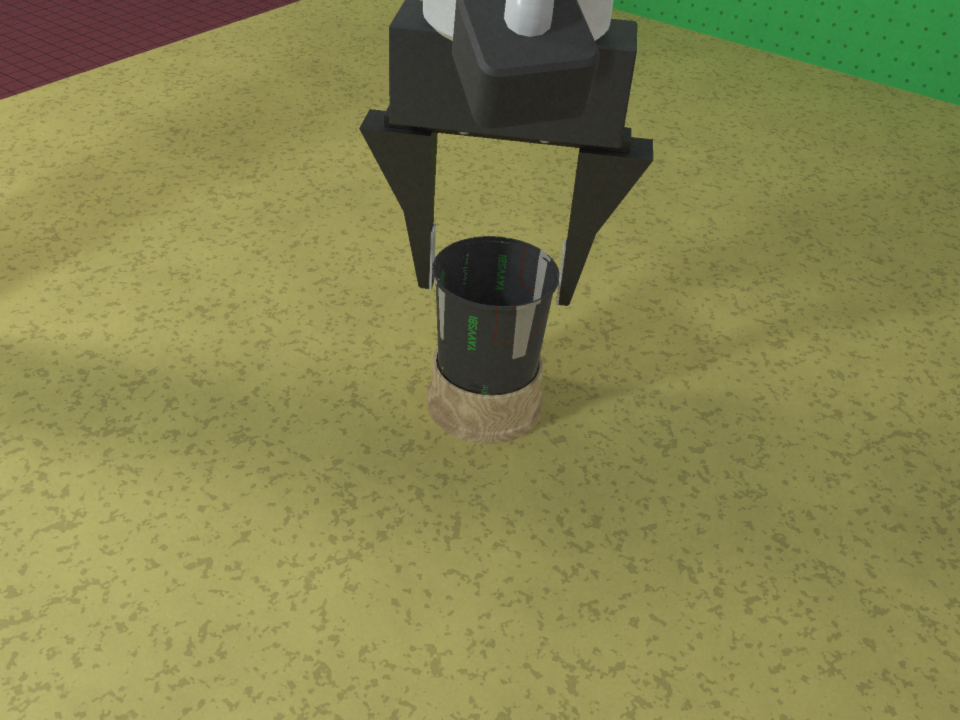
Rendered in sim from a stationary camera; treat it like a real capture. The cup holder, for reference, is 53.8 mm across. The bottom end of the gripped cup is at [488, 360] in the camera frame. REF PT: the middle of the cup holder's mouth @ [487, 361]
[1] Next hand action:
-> It's lined up and straight, so slide it straight in.

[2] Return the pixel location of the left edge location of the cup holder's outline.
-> [436, 356]

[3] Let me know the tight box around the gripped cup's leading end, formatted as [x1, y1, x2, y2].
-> [438, 330, 537, 393]

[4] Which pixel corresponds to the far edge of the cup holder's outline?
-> [490, 329]

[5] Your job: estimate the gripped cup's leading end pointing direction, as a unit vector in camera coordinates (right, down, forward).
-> [-0.05, 0.77, 0.64]

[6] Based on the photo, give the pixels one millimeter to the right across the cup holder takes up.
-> 1.9

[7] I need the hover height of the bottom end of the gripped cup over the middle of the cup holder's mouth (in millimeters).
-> 0 mm

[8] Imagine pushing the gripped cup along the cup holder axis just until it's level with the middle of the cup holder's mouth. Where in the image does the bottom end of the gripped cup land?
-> [488, 360]
